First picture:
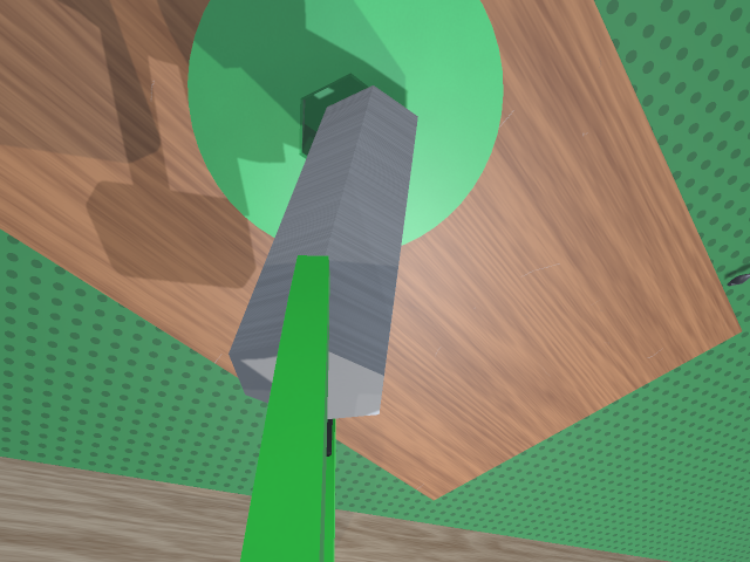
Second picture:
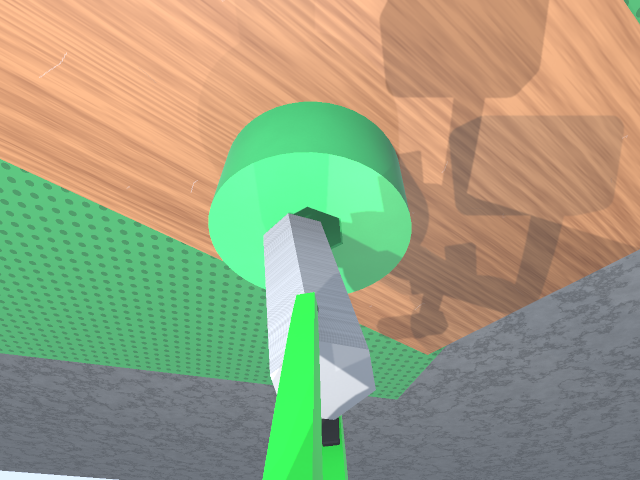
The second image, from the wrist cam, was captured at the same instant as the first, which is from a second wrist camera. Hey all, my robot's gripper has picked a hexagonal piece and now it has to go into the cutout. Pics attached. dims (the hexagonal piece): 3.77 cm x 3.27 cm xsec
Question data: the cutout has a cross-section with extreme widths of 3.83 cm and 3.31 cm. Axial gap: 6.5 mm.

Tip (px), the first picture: x=371, y=135
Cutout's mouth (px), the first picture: x=346, y=131
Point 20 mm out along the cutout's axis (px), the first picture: x=349, y=146
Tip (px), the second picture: x=295, y=243
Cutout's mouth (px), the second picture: x=311, y=233
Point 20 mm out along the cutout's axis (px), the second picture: x=310, y=259
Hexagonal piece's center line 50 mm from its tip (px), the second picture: x=306, y=292
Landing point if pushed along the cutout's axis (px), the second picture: x=296, y=235
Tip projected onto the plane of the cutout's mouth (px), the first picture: x=369, y=131

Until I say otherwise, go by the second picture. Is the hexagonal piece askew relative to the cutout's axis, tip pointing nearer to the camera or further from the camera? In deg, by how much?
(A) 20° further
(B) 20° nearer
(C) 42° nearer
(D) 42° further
A

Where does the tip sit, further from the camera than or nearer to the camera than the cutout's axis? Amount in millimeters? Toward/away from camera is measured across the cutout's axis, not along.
Further, 2.3 mm

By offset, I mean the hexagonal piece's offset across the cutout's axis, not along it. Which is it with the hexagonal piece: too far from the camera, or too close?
Too far from the camera, 2.3 mm.

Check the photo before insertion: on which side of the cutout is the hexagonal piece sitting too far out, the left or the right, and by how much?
The left, 8.6 mm

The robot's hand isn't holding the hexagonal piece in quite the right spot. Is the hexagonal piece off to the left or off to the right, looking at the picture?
It's off to the left.

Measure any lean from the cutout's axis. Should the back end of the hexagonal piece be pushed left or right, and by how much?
Left, 8°

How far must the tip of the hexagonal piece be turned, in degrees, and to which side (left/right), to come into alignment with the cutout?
8 degrees, right

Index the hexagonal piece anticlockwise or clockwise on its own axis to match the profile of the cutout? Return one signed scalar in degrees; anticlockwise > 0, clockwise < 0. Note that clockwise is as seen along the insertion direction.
-4
